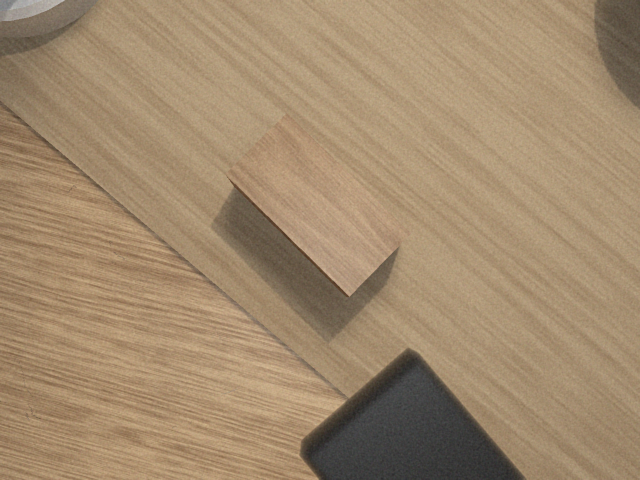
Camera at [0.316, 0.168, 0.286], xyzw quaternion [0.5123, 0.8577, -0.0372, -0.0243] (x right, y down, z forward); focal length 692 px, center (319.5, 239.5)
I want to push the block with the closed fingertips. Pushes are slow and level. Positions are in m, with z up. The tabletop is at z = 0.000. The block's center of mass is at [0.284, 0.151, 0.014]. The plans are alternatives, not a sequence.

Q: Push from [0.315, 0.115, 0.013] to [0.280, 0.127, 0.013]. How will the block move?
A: It slides, and turns clockwise by about 25° (seen from above).

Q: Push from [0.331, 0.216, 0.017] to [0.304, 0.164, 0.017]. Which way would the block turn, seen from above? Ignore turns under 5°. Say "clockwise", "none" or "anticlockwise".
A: clockwise
